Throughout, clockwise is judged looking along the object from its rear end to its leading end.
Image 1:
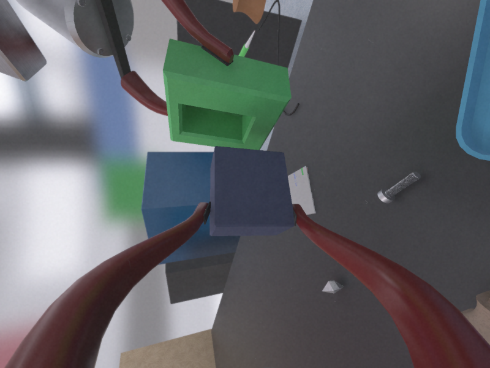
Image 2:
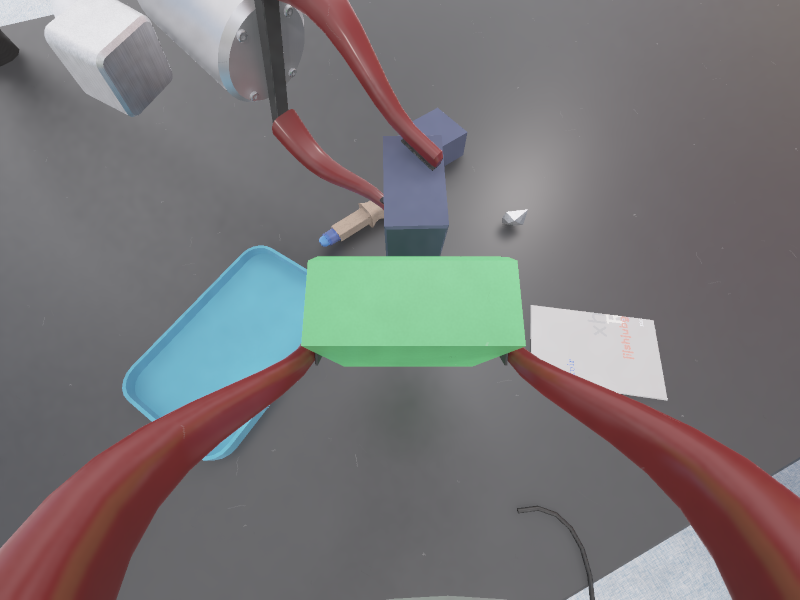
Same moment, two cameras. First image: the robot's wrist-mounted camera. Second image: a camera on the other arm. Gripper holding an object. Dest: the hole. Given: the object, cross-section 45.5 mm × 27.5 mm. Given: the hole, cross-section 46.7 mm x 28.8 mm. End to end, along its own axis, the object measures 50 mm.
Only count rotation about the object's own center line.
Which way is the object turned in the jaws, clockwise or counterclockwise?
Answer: Clockwise
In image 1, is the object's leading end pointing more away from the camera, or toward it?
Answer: Away
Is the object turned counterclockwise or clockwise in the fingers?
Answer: Clockwise
